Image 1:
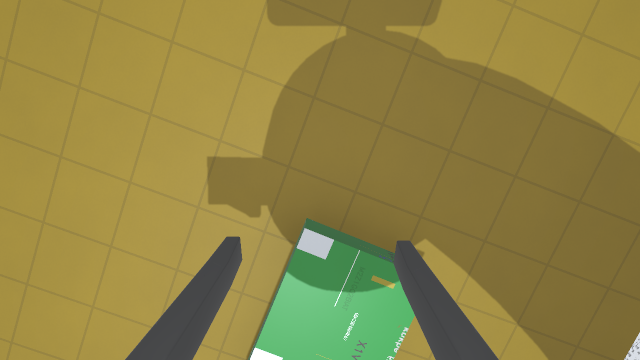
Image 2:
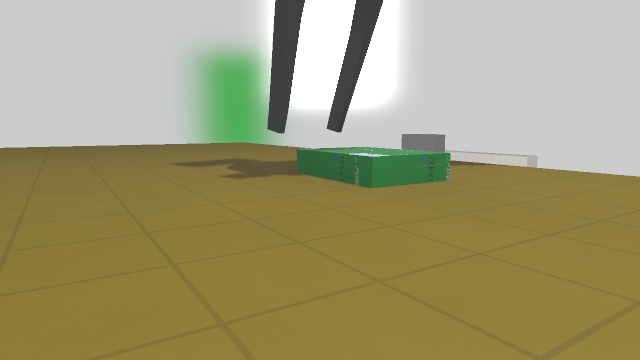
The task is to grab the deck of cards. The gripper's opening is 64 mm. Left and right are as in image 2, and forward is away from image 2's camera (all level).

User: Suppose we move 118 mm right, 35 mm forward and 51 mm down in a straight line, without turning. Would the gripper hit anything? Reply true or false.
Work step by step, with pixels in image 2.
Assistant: Path of the gripper's tip: [307, 130] to [444, 189]
Height above the table: 32 mm to -19 mm
After 33 mm, a finger hits the deck of cards at [322, 150].
Answer: true
